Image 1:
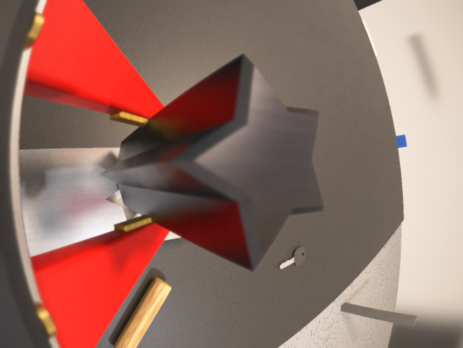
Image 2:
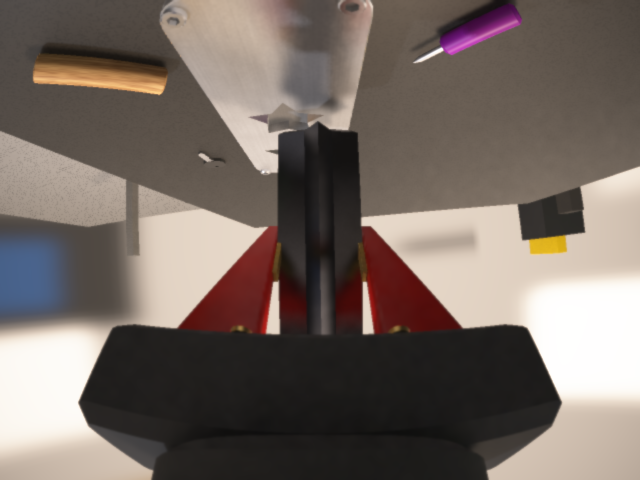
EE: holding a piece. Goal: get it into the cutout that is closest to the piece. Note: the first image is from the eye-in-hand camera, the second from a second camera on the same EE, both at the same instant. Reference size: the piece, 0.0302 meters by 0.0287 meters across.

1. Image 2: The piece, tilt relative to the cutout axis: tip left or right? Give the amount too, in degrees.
Left, 1.0°

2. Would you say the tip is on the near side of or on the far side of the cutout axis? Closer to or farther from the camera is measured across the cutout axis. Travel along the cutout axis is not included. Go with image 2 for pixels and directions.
Near side

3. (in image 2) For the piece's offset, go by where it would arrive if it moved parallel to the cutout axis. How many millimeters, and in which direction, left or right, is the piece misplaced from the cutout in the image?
13 mm, right
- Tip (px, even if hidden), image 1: x=130, y=172
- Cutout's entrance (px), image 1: x=135, y=197
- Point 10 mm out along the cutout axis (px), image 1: x=139, y=199
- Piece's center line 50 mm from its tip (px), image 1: x=165, y=169
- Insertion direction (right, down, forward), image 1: [-0.60, 0.00, 0.80]
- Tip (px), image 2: x=318, y=134
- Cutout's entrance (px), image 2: x=286, y=120
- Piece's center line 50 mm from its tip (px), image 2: x=320, y=263
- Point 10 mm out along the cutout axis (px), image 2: x=286, y=142
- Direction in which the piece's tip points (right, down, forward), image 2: [-0.02, -1.00, 0.06]
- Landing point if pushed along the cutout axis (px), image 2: x=318, y=116
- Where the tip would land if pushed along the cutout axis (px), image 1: x=127, y=172

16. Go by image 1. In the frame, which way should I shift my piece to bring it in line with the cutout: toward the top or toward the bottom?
bottom

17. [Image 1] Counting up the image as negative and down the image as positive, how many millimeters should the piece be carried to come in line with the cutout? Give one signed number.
+13 mm

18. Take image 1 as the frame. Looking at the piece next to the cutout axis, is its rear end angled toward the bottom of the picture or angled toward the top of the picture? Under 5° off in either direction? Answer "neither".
neither

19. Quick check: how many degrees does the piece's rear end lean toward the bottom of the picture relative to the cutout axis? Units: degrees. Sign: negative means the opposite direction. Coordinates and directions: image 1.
-1.0
